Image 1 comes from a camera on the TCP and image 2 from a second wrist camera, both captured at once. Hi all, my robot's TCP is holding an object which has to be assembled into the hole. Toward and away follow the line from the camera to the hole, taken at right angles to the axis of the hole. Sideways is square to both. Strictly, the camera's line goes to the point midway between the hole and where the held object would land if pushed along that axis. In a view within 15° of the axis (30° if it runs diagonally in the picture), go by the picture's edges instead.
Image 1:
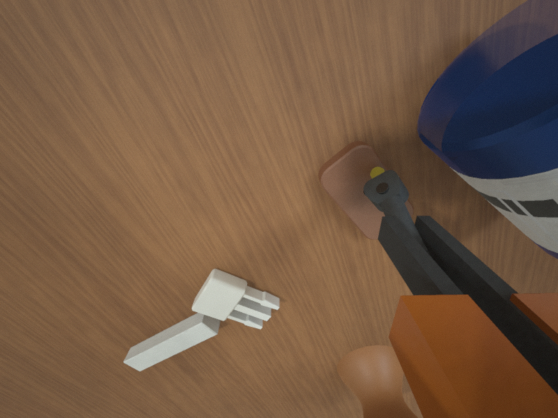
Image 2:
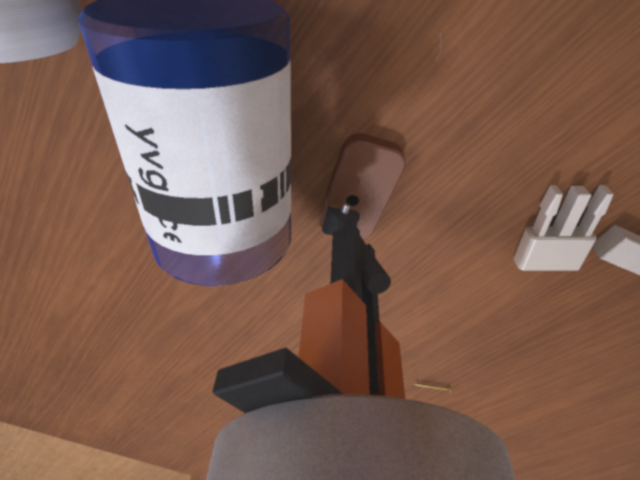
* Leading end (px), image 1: (376, 170)
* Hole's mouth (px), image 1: (370, 190)
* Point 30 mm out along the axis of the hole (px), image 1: (398, 224)
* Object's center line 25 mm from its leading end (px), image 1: (395, 211)
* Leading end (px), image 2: (333, 209)
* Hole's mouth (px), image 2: (352, 200)
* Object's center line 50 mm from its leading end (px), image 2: (368, 265)
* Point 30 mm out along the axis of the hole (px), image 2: (354, 242)
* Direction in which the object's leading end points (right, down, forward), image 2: [-0.23, -0.48, 0.85]
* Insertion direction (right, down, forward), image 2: [0.04, -0.65, 0.76]
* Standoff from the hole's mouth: 0.9 mm
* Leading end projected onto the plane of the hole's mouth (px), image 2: (333, 208)
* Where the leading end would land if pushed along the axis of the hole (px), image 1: (375, 170)
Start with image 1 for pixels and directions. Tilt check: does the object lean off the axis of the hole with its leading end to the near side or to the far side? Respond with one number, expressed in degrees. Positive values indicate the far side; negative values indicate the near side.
-14
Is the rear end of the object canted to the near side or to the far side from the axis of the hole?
Far side
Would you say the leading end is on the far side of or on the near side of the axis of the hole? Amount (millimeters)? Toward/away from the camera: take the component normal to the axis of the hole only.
Near side, 6.5 mm
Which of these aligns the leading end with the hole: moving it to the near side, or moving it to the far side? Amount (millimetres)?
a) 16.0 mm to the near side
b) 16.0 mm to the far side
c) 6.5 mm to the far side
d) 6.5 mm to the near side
c
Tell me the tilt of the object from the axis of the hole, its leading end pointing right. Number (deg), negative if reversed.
+13
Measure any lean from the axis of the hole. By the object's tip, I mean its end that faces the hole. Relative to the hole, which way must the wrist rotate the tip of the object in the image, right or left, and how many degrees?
Left, 13 degrees
